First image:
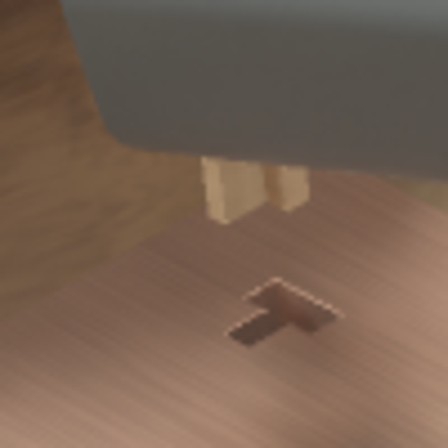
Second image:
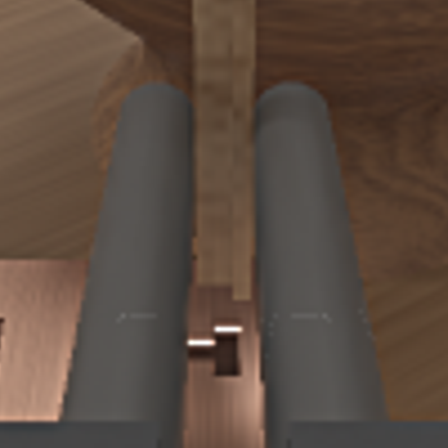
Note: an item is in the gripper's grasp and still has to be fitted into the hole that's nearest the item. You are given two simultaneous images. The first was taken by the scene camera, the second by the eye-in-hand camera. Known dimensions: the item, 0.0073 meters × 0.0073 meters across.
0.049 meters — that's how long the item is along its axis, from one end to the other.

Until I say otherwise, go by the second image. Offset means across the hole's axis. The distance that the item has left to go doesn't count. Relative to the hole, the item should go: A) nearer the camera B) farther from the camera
A

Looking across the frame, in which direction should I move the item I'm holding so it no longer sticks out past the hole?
To the left.
